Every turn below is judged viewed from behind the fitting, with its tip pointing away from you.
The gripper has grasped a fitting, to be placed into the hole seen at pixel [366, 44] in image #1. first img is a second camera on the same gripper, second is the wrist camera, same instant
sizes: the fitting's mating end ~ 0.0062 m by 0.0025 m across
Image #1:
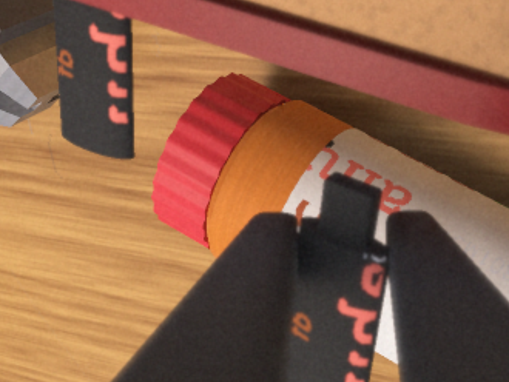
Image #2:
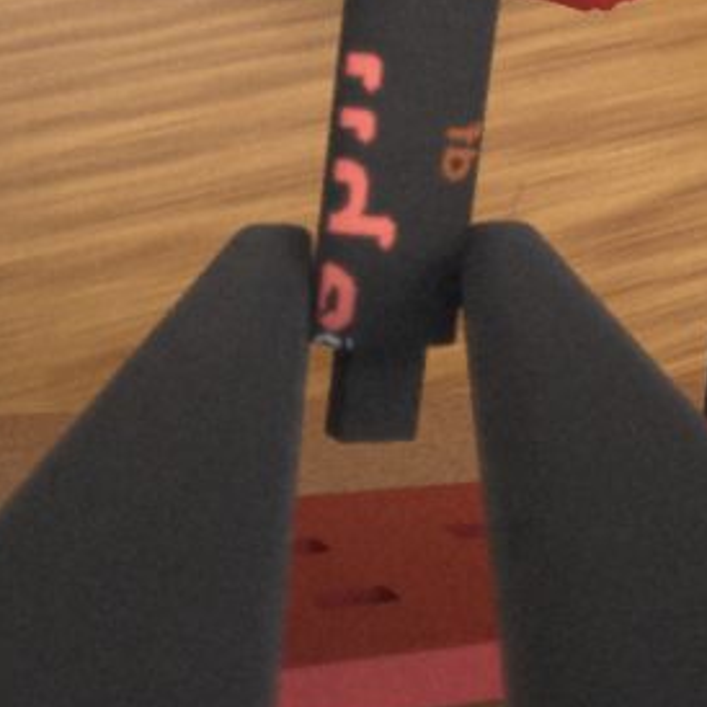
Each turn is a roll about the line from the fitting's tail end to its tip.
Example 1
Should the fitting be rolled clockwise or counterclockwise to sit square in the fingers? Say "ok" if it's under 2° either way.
clockwise
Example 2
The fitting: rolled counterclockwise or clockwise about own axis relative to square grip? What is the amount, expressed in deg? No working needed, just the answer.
counterclockwise, 30°
